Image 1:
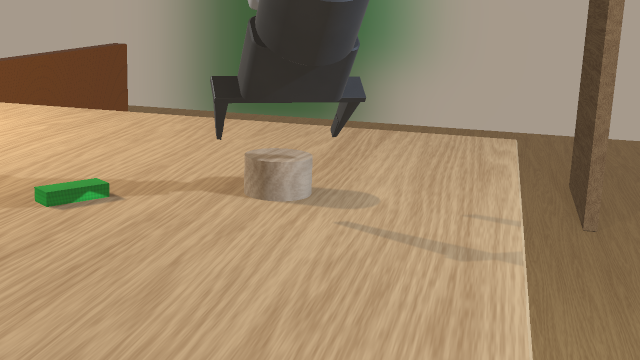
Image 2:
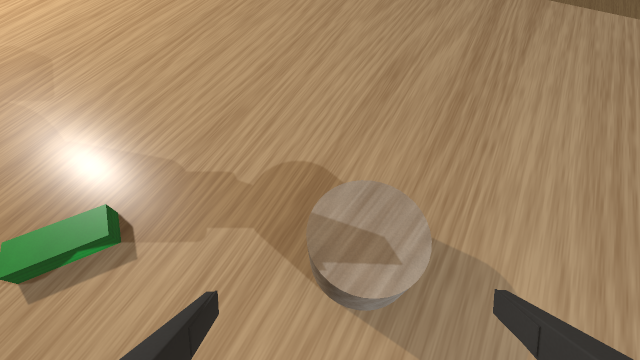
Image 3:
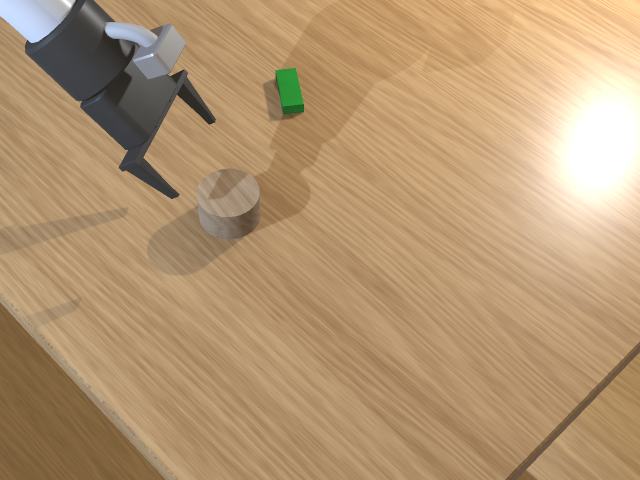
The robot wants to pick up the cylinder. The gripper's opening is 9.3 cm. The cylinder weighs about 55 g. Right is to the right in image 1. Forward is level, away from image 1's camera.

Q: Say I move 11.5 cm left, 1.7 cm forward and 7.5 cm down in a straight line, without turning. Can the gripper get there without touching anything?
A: No.
